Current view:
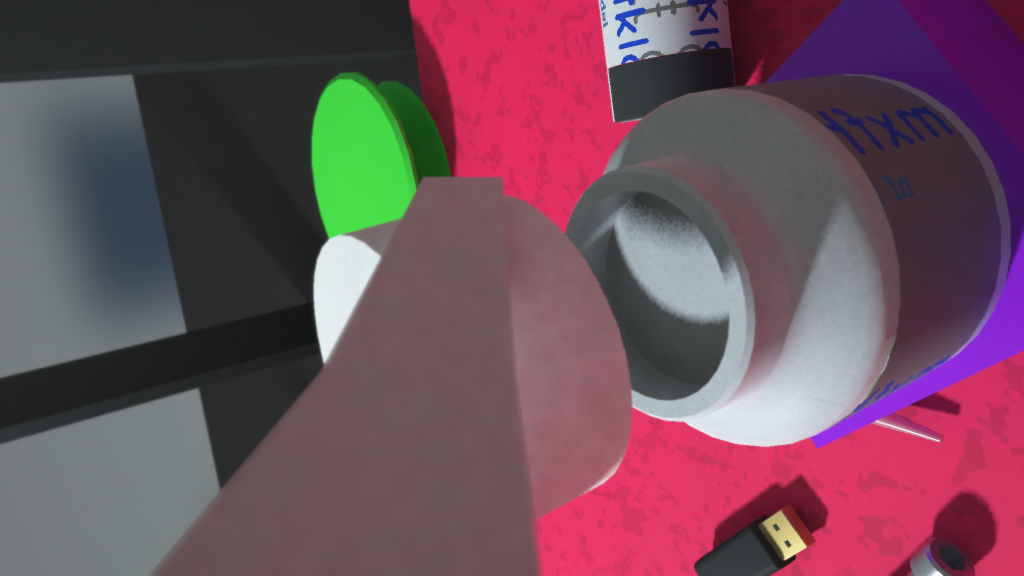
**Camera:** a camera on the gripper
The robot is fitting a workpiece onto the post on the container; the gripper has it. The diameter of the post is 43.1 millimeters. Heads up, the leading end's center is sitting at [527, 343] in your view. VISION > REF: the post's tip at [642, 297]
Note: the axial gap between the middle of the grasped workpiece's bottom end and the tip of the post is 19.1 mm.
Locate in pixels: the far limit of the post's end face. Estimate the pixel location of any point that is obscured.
[569, 321]
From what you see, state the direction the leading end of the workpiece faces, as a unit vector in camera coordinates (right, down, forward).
[0.81, -0.29, 0.51]
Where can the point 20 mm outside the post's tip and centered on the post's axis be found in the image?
[548, 327]
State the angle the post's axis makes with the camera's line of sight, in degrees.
47.0°
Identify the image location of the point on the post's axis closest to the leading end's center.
[553, 325]
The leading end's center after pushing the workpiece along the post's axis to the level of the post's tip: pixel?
[614, 315]
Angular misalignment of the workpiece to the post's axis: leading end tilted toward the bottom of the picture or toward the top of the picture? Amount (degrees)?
Up, 3.2°
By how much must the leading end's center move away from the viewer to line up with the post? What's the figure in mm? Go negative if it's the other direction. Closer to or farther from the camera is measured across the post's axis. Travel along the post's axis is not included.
-8.0
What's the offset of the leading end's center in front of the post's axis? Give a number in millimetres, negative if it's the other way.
-8.0
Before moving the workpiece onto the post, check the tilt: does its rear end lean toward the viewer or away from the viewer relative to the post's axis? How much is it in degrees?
Away, 4.1°
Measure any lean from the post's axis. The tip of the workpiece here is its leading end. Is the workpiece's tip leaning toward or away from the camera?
It's leaning toward the camera.
